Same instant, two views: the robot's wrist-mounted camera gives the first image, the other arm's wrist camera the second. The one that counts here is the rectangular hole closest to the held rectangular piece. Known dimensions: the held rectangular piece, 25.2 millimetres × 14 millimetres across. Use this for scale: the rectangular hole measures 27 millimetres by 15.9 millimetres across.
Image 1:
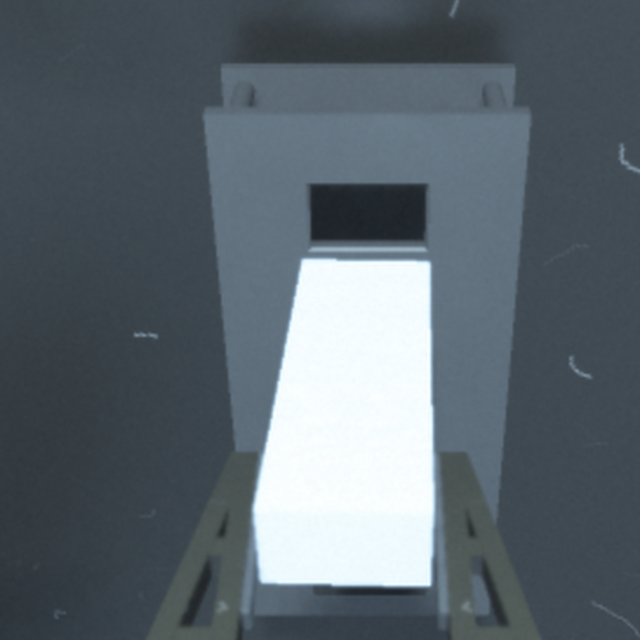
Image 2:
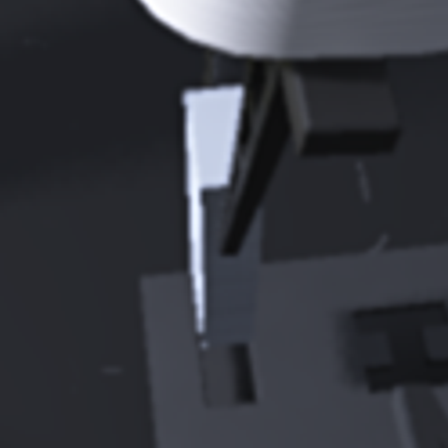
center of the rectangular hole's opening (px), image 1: (367, 218)
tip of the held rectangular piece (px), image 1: (366, 292)
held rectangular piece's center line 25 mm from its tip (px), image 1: (360, 357)
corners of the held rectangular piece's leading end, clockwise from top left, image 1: (302, 260), (428, 261), (427, 322), (305, 320)
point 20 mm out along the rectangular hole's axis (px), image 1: (367, 257)
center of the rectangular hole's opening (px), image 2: (227, 365)
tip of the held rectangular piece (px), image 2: (222, 305)
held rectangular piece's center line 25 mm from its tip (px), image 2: (223, 259)
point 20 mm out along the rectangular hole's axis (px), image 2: (228, 335)
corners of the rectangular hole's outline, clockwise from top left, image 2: (198, 330), (247, 325), (258, 401), (207, 406)
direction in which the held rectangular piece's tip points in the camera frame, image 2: [0.04, 0.42, 0.90]
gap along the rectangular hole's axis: 38.9 mm
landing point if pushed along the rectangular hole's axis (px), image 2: (222, 366)
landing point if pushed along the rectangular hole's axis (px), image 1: (367, 211)

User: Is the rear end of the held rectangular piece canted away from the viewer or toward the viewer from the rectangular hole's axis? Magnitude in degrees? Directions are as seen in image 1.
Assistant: 0.0 degrees

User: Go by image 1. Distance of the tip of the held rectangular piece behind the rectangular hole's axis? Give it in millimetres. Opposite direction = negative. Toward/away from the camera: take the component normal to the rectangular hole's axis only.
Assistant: -1.7

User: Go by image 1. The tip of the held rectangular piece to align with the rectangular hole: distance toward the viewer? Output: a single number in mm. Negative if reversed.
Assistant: -1.7

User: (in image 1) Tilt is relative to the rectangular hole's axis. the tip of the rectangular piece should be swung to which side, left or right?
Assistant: left
